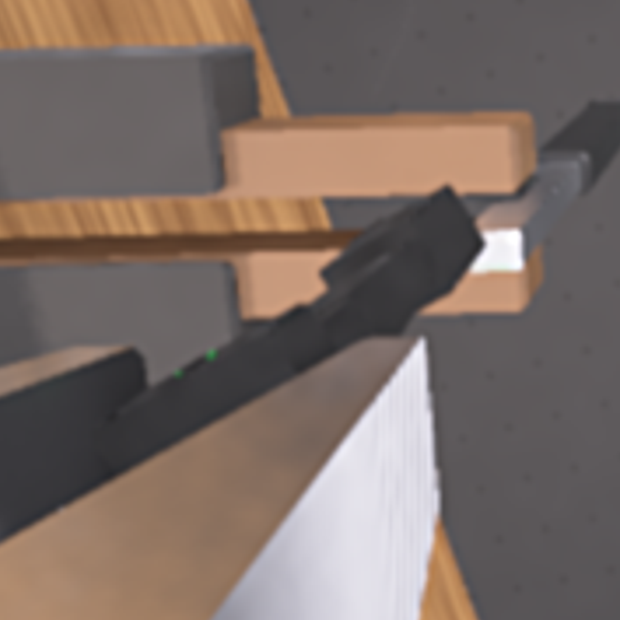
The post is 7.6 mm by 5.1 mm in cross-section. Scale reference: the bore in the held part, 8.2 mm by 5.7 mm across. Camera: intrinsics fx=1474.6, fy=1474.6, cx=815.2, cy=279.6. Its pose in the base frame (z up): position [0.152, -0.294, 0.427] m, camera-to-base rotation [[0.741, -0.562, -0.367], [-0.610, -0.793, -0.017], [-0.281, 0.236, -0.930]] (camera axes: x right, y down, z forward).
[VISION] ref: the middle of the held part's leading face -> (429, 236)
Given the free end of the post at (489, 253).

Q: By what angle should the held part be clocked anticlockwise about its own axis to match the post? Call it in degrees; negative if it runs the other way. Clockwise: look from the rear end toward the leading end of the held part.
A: -28
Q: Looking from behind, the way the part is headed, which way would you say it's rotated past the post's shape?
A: Counterclockwise.
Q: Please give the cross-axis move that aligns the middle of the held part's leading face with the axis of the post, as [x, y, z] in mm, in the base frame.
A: [4.0, -6.2, -2.2]
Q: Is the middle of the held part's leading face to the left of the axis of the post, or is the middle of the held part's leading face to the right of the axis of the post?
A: Left
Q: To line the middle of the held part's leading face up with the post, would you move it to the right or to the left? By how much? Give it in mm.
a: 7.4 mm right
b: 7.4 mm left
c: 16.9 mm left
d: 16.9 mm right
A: a
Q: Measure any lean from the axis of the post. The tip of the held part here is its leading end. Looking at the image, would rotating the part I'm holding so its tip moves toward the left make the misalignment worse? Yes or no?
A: Yes
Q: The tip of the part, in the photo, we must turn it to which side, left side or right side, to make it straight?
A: right
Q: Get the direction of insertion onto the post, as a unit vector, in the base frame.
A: [-0.24, 0.18, -0.95]
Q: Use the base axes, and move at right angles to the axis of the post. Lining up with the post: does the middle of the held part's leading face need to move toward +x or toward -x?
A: +x
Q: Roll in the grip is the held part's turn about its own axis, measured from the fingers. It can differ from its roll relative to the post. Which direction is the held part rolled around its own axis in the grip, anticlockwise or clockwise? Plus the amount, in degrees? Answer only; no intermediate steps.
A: 28° anticlockwise
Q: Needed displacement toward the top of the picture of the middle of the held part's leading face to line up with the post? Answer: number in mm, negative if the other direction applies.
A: -2.3
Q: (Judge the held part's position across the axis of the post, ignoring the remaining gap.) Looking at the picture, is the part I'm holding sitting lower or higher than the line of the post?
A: higher
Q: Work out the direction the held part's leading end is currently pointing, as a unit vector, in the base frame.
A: [-0.27, 0.20, -0.94]
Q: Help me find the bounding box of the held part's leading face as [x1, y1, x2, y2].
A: [368, 181, 490, 291]
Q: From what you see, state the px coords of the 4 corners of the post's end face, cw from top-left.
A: (463, 239), (512, 238), (514, 267), (465, 268)
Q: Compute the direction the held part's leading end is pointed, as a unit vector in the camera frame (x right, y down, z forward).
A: [-0.06, -0.23, 0.97]
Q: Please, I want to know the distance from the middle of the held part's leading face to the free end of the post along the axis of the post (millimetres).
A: 0.4
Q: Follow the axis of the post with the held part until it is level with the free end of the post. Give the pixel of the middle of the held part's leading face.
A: (430, 236)
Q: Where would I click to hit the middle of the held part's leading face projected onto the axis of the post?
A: (488, 254)
